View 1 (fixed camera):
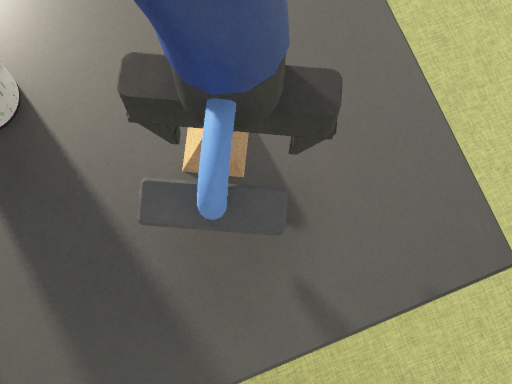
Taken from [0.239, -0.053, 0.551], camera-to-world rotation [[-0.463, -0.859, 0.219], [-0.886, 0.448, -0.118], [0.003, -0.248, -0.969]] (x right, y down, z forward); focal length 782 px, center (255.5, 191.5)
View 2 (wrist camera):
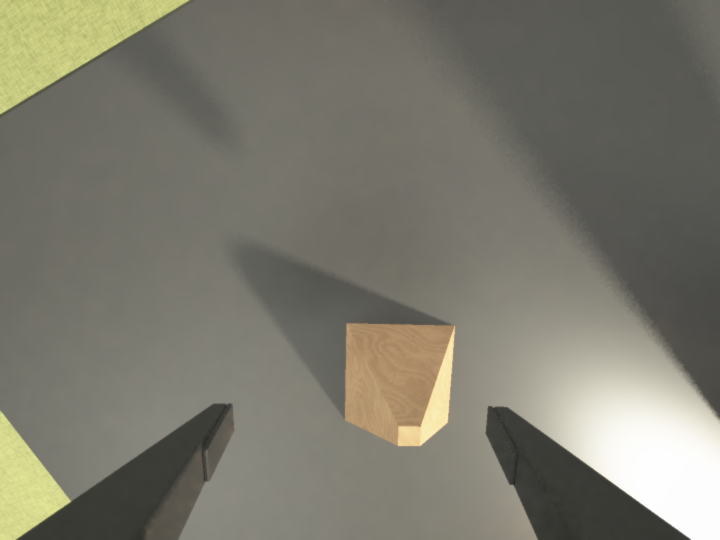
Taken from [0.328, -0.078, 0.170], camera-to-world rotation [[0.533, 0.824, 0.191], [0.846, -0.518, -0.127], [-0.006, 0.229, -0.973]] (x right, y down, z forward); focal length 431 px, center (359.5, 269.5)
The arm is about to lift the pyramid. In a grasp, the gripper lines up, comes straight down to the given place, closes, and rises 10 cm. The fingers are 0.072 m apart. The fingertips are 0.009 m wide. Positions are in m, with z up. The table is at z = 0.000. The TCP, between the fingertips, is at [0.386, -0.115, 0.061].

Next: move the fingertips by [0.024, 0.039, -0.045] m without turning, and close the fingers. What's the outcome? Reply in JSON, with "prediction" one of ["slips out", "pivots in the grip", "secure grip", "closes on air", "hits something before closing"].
{"prediction": "hits something before closing"}

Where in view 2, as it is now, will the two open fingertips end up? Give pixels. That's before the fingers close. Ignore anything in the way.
[385, 352] and [572, 354]

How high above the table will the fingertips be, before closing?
0.016 m

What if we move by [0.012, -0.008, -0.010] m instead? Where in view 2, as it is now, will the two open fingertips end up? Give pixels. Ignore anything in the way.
[244, 442] and [472, 444]

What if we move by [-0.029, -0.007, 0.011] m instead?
[131, 365] and [419, 369]
